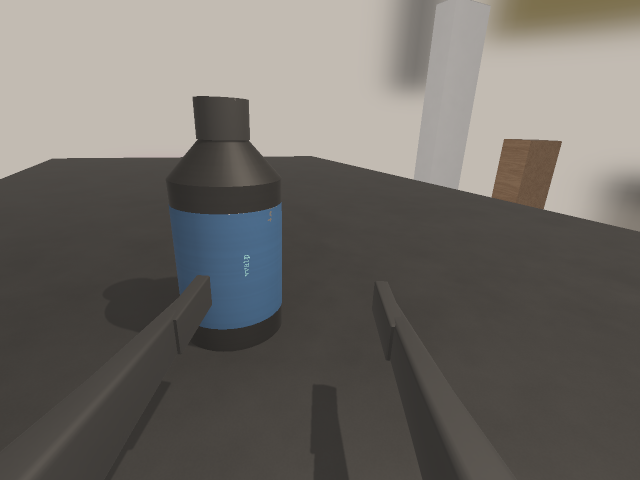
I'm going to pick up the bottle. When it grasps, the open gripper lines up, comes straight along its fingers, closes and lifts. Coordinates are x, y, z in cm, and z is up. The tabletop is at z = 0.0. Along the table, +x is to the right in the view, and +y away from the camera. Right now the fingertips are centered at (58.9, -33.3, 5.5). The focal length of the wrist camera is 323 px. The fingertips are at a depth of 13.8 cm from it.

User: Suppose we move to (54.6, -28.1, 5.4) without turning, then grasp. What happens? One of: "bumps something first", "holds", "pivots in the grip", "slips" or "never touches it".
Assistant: holds

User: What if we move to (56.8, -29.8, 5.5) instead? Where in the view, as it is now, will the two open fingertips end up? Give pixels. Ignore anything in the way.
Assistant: (191, 257) and (322, 261)

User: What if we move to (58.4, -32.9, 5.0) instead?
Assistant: (203, 297) and (359, 302)

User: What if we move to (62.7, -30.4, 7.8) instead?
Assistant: (305, 223) and (446, 228)

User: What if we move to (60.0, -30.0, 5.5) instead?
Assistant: (253, 261) and (385, 265)
